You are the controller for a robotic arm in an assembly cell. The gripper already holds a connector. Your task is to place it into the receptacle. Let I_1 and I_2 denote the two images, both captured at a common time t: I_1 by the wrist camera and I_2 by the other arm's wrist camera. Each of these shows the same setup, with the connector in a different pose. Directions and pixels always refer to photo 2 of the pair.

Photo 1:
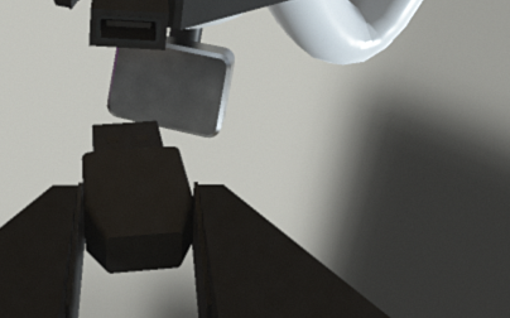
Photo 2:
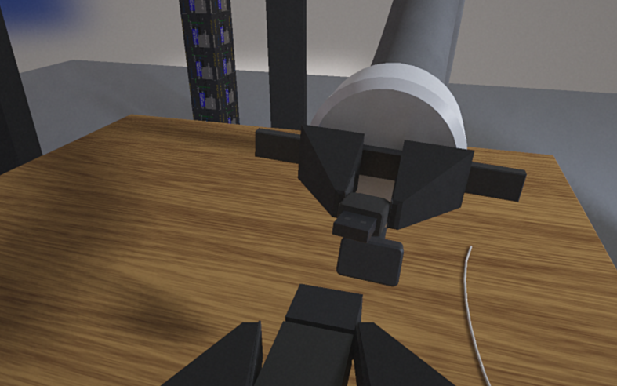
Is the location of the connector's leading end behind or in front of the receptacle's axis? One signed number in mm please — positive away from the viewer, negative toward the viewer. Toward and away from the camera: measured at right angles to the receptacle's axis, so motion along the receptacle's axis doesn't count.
-5
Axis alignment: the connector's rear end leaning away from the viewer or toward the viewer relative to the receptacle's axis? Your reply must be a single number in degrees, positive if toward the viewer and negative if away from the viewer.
-7
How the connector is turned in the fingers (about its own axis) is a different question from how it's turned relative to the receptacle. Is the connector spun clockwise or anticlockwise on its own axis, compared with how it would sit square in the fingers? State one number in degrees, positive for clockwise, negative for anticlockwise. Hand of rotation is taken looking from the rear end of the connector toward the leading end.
0
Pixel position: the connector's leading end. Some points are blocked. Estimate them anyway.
(350, 232)
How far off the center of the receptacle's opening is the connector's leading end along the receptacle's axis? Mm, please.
29 mm

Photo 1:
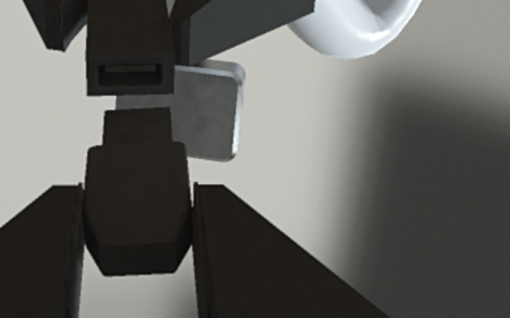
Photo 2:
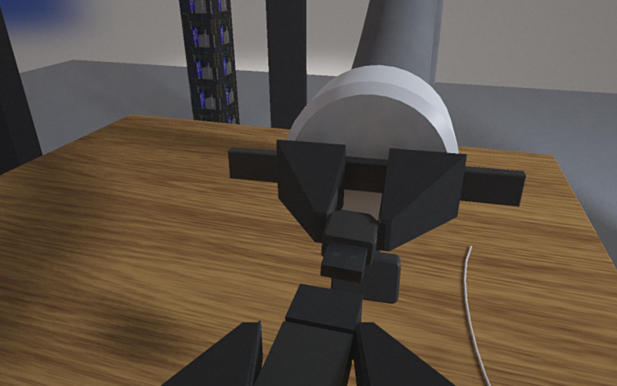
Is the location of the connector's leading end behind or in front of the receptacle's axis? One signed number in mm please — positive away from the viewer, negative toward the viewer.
-3
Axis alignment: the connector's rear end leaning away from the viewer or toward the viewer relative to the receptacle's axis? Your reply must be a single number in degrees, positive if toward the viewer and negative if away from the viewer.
-1
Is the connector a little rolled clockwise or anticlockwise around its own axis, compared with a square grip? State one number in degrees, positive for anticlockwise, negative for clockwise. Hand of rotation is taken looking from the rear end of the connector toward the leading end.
3
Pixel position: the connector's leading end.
(341, 273)
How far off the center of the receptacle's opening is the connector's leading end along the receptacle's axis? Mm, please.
9 mm
